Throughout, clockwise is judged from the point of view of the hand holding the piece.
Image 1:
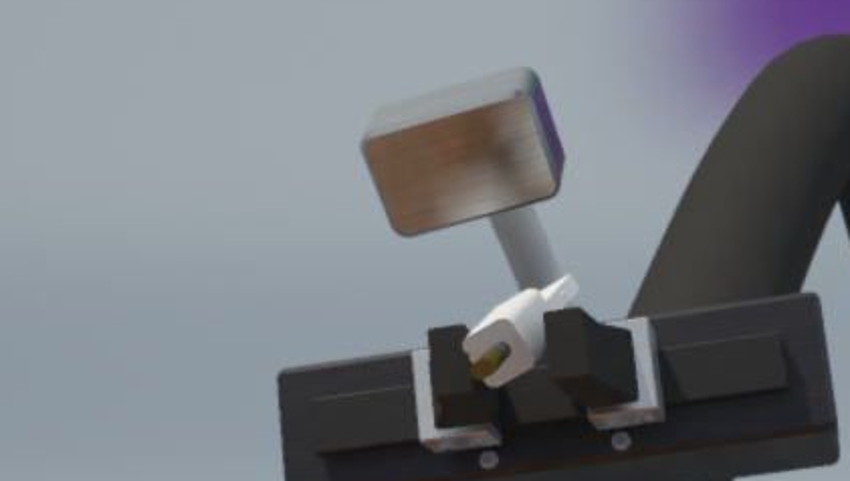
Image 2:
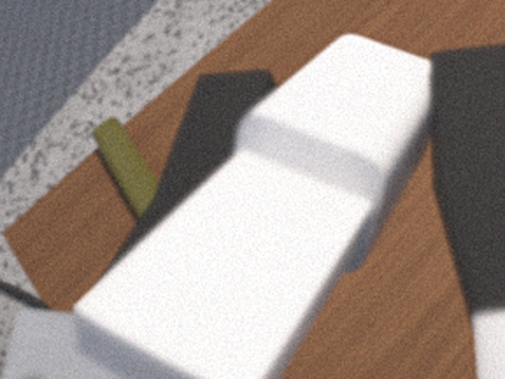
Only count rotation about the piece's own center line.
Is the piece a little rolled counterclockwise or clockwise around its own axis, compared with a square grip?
clockwise
